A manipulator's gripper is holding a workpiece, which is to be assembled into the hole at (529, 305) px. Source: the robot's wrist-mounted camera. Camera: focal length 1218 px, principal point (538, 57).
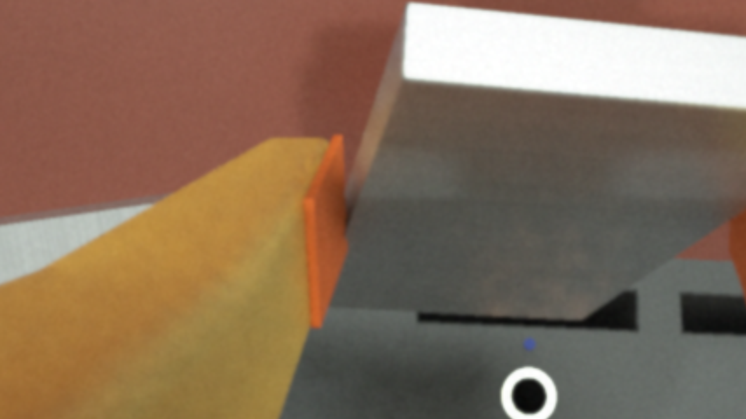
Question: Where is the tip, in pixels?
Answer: (453, 292)

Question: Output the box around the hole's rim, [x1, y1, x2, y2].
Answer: [417, 281, 637, 330]

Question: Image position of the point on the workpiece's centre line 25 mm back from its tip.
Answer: (486, 253)

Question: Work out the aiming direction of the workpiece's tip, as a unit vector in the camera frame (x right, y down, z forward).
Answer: [-0.23, 0.37, 0.90]

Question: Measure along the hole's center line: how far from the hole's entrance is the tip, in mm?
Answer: 35 mm

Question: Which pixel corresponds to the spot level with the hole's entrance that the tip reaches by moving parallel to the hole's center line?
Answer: (424, 336)

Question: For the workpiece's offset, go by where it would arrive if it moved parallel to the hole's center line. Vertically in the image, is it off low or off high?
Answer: Low

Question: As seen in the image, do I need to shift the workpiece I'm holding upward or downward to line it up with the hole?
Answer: upward

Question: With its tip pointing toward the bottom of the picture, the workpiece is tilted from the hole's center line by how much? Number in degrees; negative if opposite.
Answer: -0.9

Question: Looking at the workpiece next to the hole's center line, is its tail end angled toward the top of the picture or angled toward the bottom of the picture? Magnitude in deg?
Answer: 0.9° down
